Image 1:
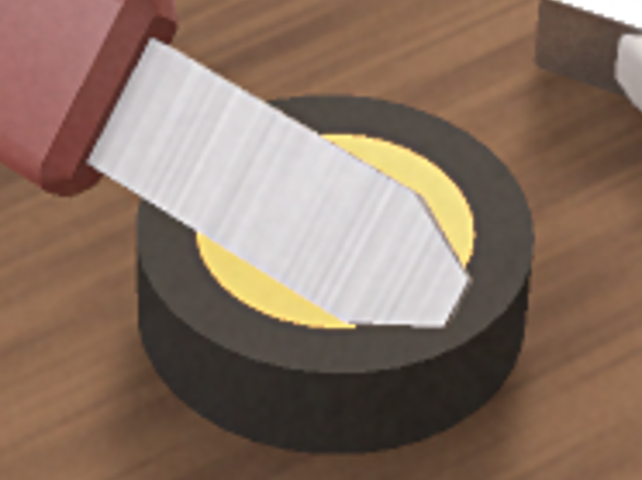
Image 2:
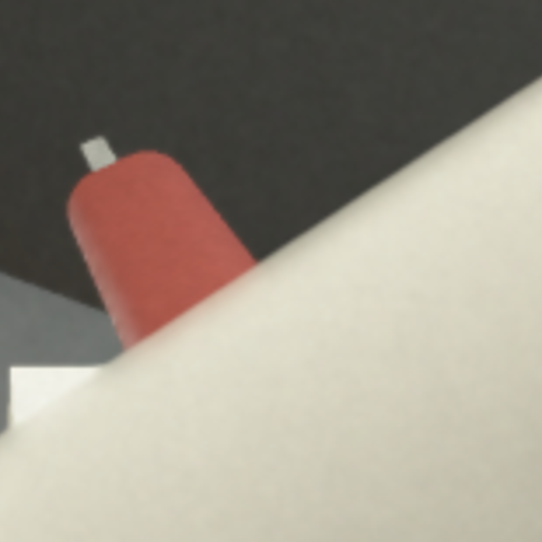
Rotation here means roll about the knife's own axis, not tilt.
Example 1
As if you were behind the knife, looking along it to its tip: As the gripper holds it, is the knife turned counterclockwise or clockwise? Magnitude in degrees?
Counterclockwise, 25°
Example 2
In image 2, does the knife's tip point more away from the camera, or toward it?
Away
